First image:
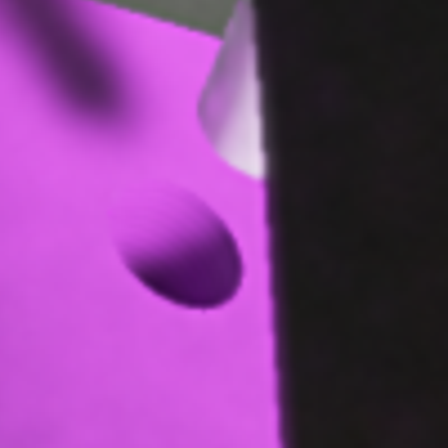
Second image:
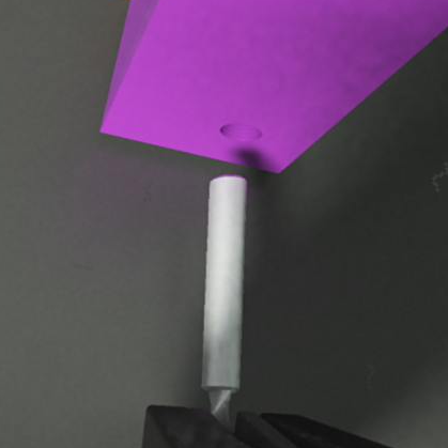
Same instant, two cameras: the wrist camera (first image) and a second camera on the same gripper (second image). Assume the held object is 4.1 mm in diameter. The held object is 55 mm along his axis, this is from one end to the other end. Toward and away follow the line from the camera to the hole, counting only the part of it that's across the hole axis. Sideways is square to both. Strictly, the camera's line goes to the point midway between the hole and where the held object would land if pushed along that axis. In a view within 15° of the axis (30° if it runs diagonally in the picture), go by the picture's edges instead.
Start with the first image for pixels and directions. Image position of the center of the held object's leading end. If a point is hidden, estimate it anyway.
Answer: (256, 132)
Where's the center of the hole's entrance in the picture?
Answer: (175, 243)
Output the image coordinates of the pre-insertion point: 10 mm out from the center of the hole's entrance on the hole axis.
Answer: (309, 54)
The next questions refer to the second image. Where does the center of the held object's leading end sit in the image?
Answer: (228, 179)
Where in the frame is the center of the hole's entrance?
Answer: (240, 132)
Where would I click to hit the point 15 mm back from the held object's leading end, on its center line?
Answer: (223, 305)
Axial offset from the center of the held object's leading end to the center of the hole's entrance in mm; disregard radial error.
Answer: 5.8 mm
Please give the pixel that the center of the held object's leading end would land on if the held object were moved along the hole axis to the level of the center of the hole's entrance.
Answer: (238, 132)
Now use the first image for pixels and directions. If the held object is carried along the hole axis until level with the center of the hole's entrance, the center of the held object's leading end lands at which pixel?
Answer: (180, 240)
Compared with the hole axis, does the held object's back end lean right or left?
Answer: left
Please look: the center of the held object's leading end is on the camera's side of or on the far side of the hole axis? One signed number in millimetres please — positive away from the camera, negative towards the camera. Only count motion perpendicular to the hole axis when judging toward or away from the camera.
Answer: 0.3
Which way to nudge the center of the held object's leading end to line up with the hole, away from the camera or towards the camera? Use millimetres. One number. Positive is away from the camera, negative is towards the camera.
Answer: -0.3
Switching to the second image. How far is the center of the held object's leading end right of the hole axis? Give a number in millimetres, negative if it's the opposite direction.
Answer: -0.2
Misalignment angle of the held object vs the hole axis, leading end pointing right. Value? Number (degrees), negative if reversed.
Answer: -10
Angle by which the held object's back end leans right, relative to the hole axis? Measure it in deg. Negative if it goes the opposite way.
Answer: 10
